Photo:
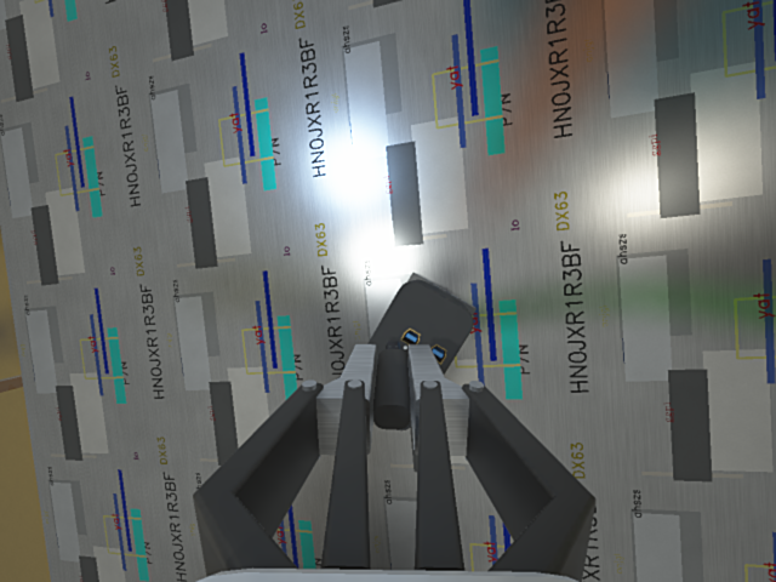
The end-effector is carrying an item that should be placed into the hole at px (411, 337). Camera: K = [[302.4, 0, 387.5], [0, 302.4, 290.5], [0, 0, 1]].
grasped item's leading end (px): [393, 346]
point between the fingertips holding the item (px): [392, 365]
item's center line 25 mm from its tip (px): [392, 374]
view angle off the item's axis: 30°
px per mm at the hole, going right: 1.7
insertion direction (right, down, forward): [0.18, -0.06, 0.98]
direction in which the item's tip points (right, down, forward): [0.03, -0.34, 0.94]
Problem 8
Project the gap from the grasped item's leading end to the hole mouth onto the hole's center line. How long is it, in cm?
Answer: Can't tell exactly when looking along the axis: about 1.30 to 3.20 cm. A look from the side would help.
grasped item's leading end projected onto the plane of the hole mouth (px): [397, 340]
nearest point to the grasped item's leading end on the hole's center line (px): [408, 344]
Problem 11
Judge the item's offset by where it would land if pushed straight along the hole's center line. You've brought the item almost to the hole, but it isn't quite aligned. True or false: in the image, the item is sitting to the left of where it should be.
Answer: True
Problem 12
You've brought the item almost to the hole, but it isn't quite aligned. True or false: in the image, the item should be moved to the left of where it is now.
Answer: False
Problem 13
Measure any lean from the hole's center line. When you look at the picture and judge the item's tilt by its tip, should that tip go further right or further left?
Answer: The tip should go further right.
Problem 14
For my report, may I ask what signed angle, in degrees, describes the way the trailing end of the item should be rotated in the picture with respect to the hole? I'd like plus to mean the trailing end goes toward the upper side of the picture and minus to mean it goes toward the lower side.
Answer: +16°
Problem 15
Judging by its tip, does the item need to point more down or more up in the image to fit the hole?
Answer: down
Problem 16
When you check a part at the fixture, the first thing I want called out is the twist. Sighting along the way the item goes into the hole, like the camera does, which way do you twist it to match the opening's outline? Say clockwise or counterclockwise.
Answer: clockwise
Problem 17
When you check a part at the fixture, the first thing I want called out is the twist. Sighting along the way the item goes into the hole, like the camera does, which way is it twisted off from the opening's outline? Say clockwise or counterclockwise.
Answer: counterclockwise
